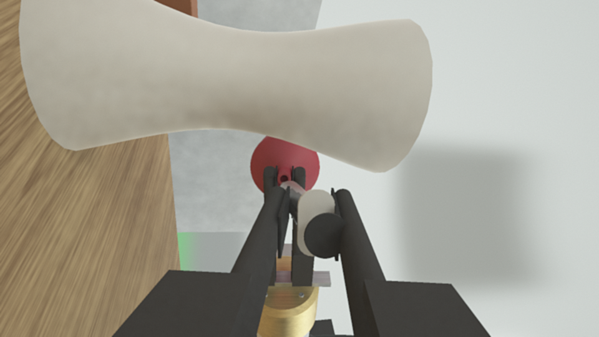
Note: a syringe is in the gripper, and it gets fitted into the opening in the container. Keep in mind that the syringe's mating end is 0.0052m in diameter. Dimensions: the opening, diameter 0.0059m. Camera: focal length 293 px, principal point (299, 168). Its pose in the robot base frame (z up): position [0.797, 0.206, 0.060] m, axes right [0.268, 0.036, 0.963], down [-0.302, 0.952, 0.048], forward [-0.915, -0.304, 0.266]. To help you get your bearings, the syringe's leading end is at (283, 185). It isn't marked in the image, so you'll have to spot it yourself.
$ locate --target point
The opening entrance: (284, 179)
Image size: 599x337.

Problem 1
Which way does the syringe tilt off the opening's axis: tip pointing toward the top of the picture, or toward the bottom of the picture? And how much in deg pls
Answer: Down, 3.8°
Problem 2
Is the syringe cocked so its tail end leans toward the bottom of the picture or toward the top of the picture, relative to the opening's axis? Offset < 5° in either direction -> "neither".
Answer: neither
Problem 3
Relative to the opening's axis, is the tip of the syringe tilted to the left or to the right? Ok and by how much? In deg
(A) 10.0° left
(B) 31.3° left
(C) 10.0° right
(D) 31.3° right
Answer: A
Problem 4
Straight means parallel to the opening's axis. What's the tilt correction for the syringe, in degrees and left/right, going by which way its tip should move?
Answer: 10.0° right
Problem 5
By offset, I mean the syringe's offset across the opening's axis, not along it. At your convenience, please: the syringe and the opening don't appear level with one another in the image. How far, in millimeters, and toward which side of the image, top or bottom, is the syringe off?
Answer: Toward the bottom, 2.7 mm
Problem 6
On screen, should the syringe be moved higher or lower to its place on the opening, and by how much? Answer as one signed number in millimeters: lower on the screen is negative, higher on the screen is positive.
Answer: +2.7 mm
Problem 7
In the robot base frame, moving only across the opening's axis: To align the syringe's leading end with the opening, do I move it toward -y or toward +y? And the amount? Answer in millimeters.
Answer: -y, 2.4 mm
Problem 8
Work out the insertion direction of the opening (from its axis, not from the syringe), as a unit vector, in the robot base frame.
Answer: [-0.85, -0.48, 0.22]
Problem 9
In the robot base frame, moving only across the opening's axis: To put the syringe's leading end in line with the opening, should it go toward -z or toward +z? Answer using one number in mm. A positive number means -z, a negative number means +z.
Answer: 0.1
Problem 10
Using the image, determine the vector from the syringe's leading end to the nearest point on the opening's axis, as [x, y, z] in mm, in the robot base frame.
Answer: [1.3, -2.4, -0.1]
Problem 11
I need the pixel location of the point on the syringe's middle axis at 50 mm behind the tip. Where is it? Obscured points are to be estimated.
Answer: (298, 202)
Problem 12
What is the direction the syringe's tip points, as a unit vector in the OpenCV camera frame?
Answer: [-0.21, -0.13, 0.97]
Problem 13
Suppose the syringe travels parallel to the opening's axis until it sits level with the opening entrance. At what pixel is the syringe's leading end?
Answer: (284, 182)
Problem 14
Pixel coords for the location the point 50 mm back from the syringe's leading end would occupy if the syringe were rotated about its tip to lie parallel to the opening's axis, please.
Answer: (281, 209)
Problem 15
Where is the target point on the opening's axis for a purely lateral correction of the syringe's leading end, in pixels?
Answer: (284, 181)
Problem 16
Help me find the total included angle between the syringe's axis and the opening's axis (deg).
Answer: 10.7°
